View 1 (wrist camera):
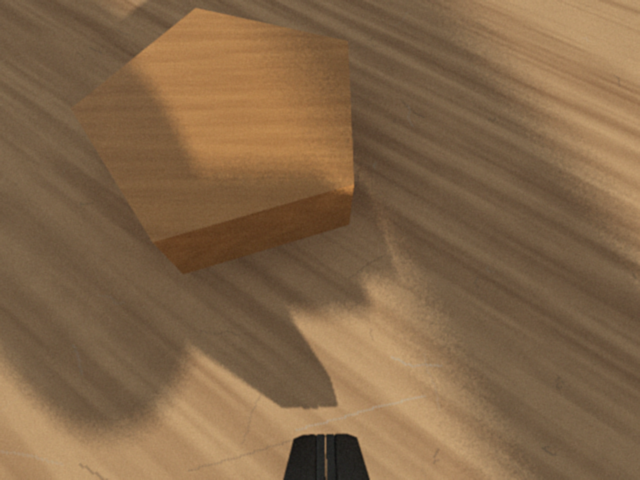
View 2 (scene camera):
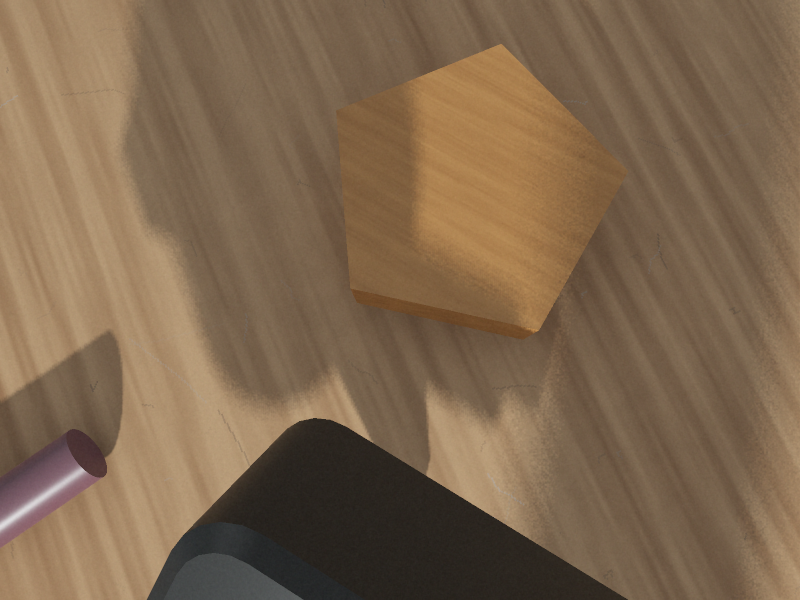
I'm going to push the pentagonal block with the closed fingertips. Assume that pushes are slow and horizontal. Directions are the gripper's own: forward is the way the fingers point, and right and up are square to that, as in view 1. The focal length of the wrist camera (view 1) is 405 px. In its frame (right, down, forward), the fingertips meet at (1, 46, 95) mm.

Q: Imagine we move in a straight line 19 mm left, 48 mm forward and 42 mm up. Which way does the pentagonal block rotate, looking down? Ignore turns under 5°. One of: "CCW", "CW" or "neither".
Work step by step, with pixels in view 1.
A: The push goes from (325, 438) to (255, 201).
In view 1, it goes mostly up.
The center of mass is at (233, 133). Projected to the push's height, it's at (237, 145).
The push's line passes through the center of mass.
Pushing up, through the center of mass, slides it with almost no turn.
Answer: neither
